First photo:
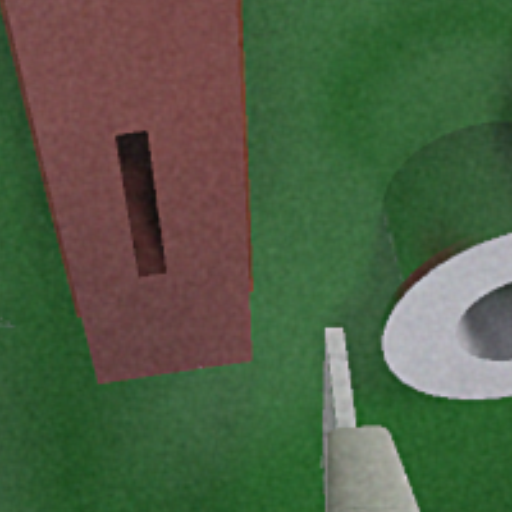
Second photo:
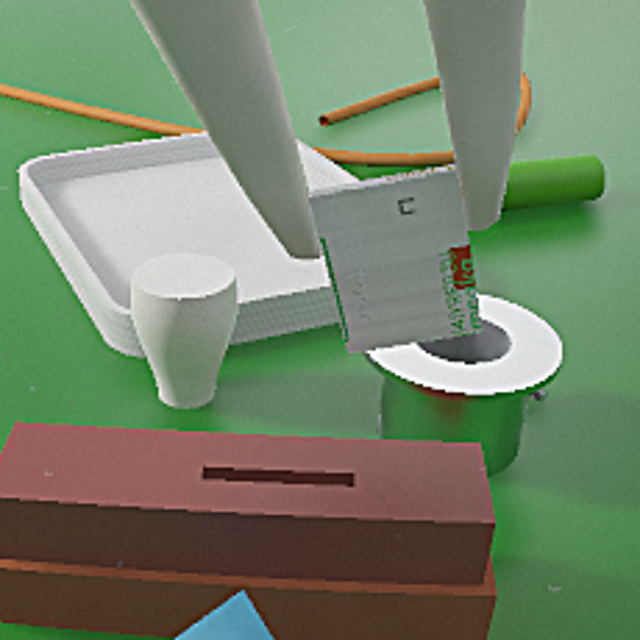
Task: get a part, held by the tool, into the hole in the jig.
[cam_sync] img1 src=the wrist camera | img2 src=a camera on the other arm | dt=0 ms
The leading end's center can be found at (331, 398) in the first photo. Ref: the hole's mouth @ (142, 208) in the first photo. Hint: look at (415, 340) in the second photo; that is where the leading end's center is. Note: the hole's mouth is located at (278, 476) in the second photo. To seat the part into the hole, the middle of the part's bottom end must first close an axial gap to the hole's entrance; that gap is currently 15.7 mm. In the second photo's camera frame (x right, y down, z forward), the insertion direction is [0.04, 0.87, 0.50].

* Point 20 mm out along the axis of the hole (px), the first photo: (162, 347)
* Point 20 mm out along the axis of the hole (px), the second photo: (281, 374)
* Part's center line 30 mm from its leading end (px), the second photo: (384, 190)
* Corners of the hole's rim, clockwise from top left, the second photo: (203, 466), (354, 473), (354, 486), (201, 479)
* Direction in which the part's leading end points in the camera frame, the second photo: [0.30, 0.79, 0.54]
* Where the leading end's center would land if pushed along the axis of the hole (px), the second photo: (407, 415)
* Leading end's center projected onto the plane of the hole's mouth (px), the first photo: (309, 300)

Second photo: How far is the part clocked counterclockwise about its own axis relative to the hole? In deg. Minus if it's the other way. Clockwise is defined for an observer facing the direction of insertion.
-1

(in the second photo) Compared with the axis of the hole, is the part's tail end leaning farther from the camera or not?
No

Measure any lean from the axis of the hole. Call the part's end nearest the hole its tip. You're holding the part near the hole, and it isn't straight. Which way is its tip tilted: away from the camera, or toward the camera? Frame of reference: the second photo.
away

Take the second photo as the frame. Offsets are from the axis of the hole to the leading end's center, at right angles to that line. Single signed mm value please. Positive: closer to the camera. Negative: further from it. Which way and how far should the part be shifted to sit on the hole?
21.3

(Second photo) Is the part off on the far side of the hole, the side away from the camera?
Yes

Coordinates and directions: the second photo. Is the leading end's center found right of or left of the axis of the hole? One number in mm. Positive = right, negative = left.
21.6

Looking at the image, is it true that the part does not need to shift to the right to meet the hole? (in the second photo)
Yes
